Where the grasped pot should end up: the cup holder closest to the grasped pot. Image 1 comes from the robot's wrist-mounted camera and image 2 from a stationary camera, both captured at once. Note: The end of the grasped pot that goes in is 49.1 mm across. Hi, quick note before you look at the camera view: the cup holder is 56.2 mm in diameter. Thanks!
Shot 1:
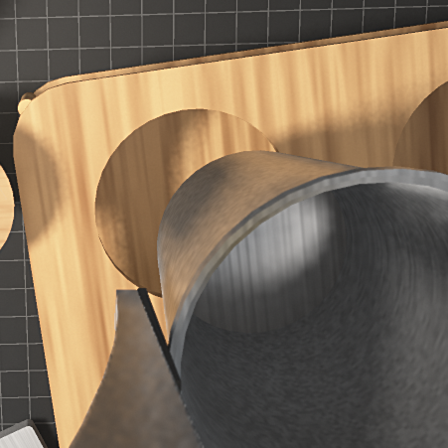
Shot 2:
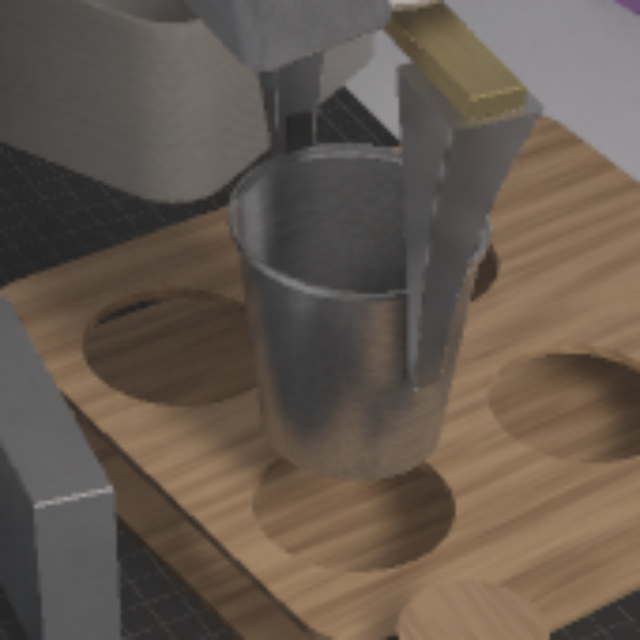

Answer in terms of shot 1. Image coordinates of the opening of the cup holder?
x=194, y=207

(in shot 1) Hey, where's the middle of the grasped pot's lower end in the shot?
x=252, y=244

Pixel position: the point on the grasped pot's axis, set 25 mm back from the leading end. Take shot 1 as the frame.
x=286, y=279

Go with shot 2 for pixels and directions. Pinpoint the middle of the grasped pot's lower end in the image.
x=352, y=422

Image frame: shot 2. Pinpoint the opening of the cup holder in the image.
x=354, y=503

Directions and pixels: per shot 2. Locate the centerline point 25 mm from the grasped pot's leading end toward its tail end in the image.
x=355, y=349

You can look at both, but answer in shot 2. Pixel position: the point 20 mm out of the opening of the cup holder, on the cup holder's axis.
x=356, y=447

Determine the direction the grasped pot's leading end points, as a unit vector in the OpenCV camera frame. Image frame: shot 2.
[-0.14, 0.67, 0.72]

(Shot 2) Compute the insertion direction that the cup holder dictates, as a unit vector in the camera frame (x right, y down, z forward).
[-0.14, 0.67, 0.72]

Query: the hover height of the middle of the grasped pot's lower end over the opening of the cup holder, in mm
18.7 mm

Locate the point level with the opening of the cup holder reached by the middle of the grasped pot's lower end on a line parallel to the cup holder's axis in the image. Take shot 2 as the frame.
x=350, y=475

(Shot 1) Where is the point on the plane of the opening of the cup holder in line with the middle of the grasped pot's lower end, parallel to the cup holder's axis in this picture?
x=233, y=224

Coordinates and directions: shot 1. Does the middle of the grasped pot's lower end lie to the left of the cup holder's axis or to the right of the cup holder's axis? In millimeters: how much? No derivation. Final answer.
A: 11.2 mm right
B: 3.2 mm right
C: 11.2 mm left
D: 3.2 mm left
A

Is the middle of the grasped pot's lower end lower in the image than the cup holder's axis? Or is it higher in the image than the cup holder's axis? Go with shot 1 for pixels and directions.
lower

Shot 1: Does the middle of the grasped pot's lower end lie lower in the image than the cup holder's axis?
yes

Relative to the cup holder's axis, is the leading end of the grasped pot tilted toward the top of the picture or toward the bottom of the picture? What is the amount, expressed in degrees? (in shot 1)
0°
